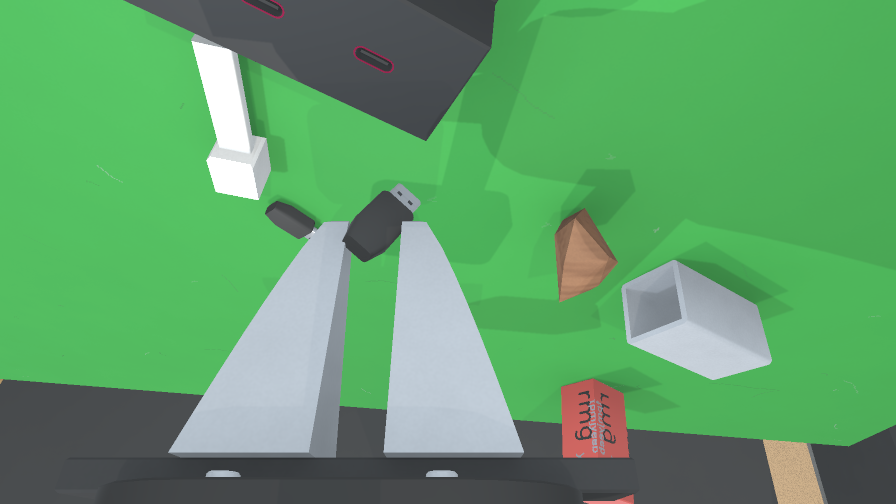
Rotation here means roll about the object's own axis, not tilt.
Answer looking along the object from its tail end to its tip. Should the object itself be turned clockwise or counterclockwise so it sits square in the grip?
counterclockwise
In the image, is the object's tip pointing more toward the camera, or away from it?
away
